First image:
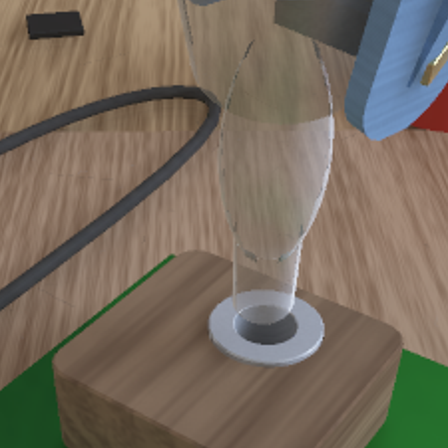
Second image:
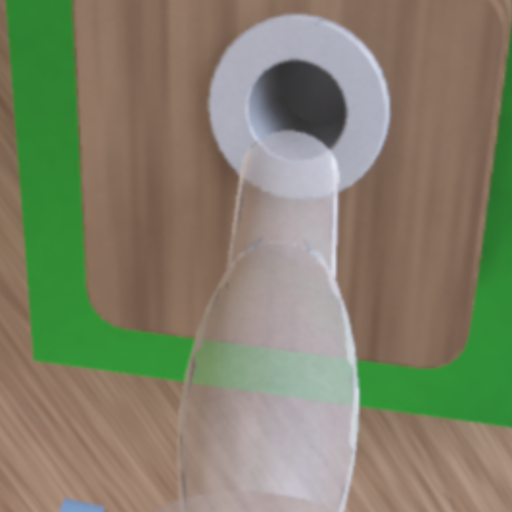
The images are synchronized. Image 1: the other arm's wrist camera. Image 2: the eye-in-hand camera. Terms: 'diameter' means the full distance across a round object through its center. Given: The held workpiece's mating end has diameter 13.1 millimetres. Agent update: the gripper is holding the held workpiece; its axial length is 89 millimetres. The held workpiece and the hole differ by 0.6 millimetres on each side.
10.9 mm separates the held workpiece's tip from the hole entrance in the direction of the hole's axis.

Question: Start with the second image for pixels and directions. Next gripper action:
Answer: Tilt the held workpiece's rear end 8.7° left and 17.7° up in the image, pivoting on its tip. Shift the held workpiece 1.4 mm left and 5.3 mm up in the image. Then push it straight in.
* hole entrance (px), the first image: (265, 323)
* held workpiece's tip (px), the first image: (262, 299)
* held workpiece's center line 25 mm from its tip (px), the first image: (268, 227)
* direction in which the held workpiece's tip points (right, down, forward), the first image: [0.07, 0.43, 0.90]
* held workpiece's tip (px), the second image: (289, 171)
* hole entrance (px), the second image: (296, 112)
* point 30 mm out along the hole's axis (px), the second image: (244, 173)
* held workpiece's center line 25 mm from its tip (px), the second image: (279, 292)
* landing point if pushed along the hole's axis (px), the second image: (305, 149)
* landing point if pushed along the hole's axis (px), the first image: (259, 338)
